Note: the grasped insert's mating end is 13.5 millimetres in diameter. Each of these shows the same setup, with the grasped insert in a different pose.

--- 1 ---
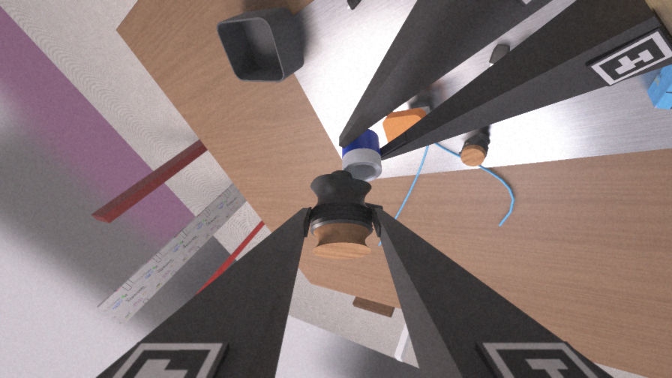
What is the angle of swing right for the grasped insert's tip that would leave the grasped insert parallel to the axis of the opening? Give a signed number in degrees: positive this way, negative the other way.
0

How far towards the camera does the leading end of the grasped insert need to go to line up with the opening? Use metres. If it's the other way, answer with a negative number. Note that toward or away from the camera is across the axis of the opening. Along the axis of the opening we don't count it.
0.003

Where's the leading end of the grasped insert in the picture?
(340, 175)

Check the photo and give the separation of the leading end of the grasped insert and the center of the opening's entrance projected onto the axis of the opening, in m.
0.000 m

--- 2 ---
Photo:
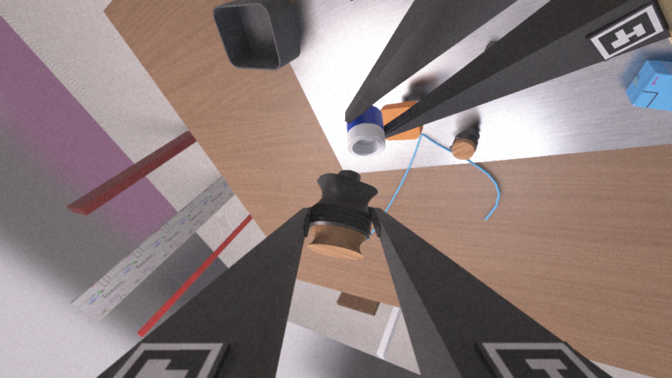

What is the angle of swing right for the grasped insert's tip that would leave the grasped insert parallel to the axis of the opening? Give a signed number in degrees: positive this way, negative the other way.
-11

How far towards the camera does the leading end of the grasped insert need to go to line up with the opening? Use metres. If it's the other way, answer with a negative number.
0.004

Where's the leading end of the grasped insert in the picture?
(349, 175)

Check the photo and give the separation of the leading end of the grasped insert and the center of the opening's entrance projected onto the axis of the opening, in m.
0.016 m

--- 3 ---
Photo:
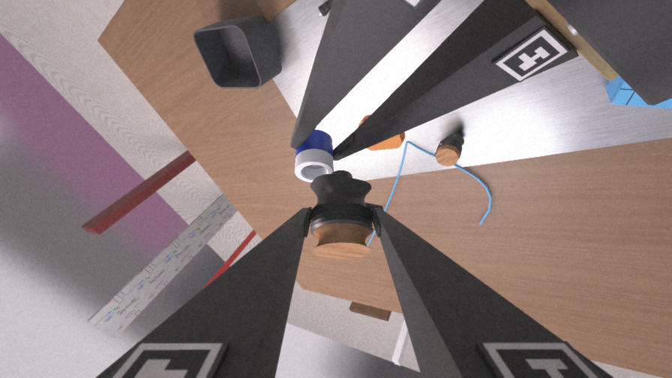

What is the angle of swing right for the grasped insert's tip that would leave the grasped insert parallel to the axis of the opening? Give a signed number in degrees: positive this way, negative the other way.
-2

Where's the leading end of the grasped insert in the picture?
(340, 175)

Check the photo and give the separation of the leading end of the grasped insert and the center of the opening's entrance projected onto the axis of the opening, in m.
0.003 m

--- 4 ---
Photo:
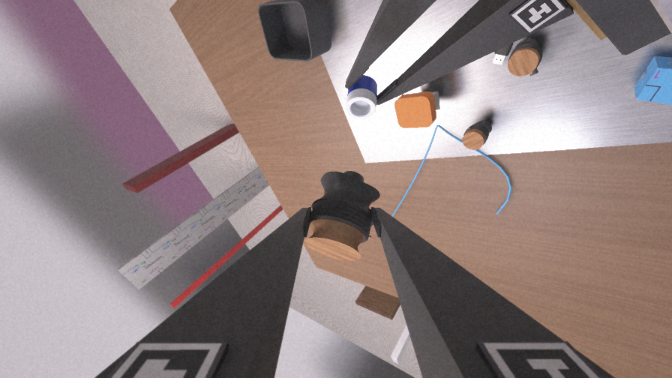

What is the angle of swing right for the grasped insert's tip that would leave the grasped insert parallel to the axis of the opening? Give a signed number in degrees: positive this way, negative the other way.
-8

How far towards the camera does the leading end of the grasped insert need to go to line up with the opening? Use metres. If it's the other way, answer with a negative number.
-0.013

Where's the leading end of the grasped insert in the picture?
(353, 177)

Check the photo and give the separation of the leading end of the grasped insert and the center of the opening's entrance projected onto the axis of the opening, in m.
0.069 m

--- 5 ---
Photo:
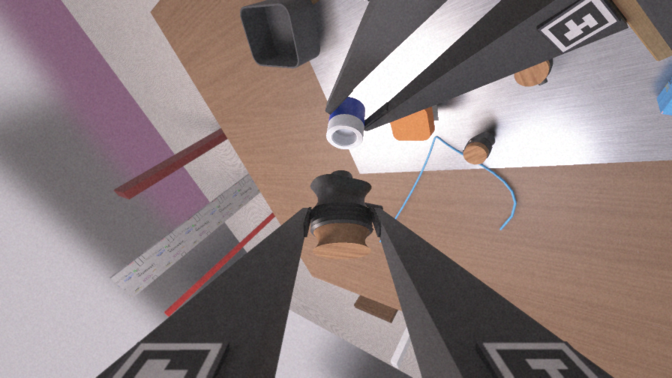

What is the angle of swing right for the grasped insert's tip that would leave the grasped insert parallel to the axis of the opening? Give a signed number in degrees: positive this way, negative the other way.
6

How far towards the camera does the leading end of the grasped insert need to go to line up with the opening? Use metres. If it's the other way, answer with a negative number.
0.005

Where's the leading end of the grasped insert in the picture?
(340, 175)

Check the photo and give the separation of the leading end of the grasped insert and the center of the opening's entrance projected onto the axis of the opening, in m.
0.025 m

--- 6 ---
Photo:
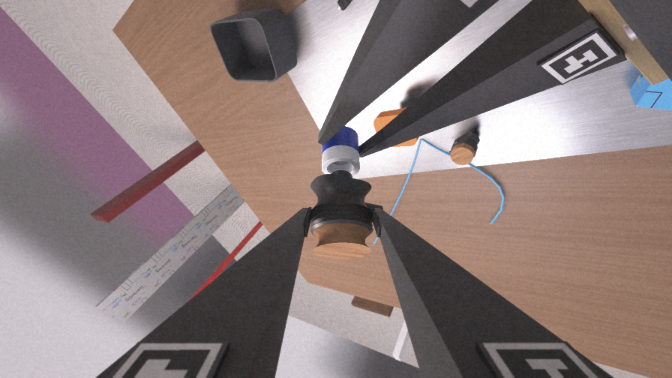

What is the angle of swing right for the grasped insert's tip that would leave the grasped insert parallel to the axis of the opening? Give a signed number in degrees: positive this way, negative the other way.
0

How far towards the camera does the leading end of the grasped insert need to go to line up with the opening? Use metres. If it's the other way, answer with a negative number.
0.000

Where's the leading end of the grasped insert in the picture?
(340, 175)

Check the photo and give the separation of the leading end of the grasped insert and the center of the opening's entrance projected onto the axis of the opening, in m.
0.005 m

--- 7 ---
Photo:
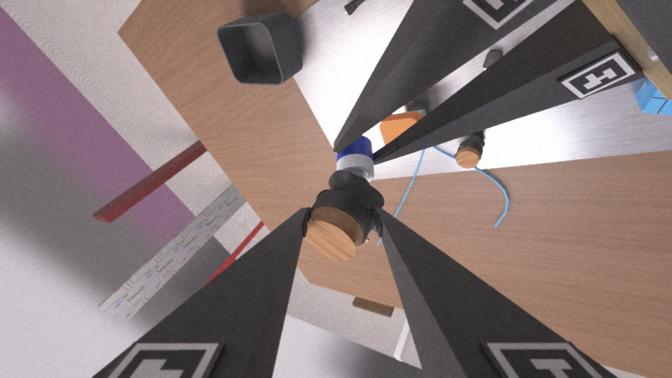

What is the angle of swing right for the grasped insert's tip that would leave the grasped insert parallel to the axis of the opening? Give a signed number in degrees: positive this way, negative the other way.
-23

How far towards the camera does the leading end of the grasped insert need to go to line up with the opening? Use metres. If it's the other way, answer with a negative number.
0.002

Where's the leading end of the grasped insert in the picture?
(360, 184)

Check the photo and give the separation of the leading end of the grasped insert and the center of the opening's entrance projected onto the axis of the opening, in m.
0.005 m

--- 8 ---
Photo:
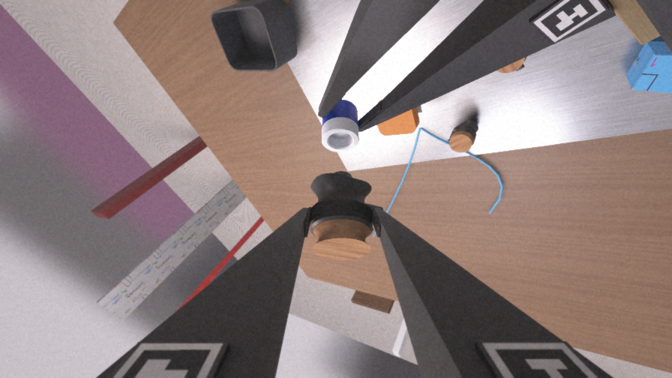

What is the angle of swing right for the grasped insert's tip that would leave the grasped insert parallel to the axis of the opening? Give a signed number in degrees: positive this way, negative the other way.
0

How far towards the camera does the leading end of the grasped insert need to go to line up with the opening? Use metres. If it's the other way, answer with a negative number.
0.007

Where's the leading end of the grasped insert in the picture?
(341, 177)

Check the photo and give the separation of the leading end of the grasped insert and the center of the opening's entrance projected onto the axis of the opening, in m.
0.022 m
